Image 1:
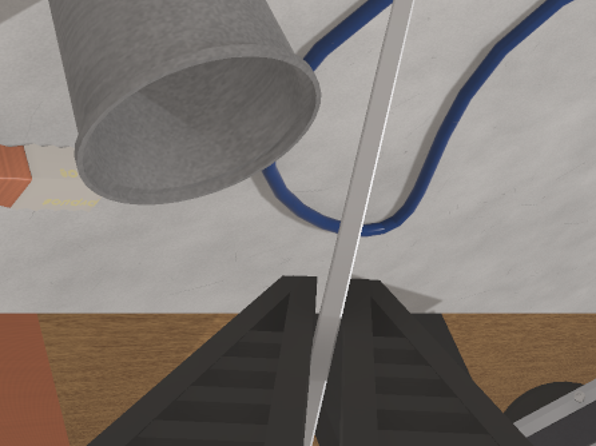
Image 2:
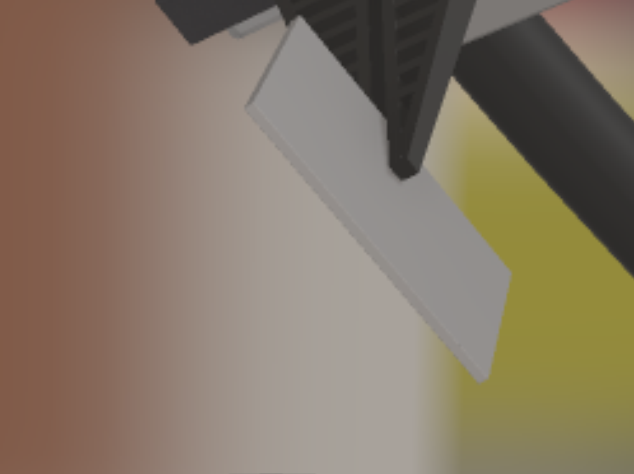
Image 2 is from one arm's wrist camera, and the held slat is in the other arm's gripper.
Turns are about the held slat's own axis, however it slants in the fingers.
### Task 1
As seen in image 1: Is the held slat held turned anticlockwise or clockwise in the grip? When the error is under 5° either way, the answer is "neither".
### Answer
clockwise

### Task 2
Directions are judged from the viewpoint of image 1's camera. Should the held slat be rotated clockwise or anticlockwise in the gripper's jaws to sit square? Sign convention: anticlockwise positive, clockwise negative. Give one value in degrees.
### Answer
10
